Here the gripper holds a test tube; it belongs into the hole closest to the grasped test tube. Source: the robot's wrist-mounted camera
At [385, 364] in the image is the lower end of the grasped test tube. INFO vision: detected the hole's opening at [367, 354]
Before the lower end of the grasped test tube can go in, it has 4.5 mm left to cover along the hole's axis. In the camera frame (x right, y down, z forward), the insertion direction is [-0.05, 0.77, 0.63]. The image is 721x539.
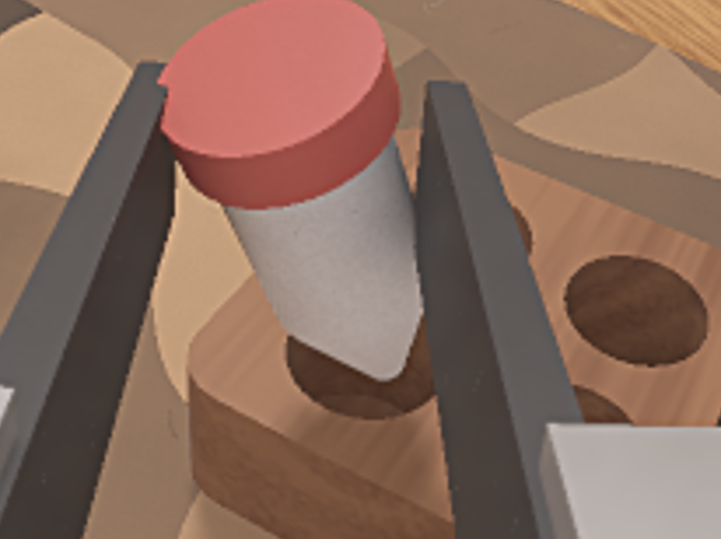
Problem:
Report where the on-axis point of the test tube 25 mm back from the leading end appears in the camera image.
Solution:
[346, 266]

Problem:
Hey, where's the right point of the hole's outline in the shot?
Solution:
[448, 366]

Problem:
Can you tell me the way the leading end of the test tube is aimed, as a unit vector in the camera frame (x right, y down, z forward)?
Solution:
[0.29, 0.70, 0.66]

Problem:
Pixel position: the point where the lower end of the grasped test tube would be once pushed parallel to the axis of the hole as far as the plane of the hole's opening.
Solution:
[382, 382]

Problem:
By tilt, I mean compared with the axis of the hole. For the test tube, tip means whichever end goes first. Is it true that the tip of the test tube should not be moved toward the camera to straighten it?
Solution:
No

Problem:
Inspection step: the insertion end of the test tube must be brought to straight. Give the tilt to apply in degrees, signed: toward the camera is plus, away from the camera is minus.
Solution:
7°

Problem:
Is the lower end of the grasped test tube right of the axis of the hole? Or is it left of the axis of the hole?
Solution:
right

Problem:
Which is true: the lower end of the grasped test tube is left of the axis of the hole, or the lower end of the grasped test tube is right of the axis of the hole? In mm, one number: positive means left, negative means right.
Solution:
-3.2

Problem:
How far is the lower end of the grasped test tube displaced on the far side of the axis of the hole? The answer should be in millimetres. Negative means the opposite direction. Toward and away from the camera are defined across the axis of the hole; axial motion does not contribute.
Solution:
-5.4

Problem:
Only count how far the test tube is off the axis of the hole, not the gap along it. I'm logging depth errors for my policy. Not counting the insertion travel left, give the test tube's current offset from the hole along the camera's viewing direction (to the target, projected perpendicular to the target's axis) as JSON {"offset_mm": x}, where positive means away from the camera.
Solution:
{"offset_mm": -5.4}

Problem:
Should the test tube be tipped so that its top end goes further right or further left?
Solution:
right

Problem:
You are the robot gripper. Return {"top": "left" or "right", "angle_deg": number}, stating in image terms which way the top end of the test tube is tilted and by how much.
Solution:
{"top": "left", "angle_deg": 18}
